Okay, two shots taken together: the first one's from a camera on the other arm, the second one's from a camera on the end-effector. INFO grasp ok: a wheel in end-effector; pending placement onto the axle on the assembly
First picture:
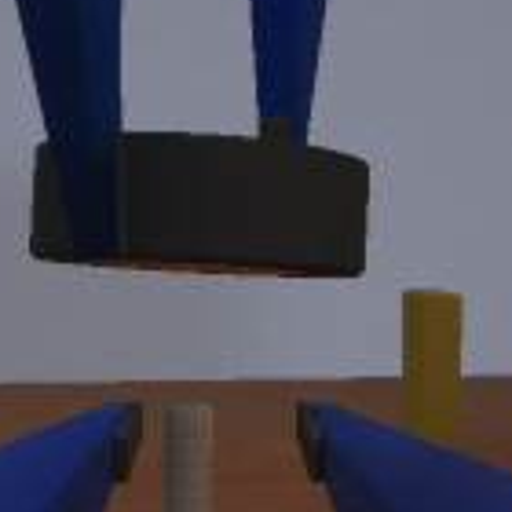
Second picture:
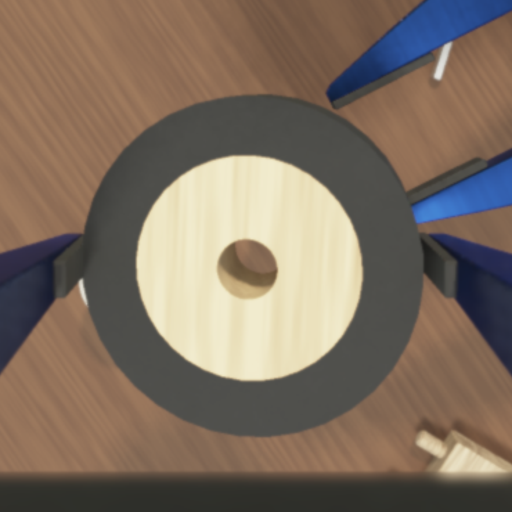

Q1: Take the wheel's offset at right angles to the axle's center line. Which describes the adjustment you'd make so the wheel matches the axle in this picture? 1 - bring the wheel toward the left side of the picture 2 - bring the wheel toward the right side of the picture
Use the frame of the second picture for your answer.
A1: 2

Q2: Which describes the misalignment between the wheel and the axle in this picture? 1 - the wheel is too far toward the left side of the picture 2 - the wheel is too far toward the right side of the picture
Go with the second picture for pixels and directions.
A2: 1

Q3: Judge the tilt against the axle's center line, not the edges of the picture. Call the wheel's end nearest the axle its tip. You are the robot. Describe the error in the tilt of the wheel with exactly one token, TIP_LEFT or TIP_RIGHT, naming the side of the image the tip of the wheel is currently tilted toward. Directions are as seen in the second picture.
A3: TIP_RIGHT

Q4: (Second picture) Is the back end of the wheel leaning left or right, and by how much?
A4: Left, 6°

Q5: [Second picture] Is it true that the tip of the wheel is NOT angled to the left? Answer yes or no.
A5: yes
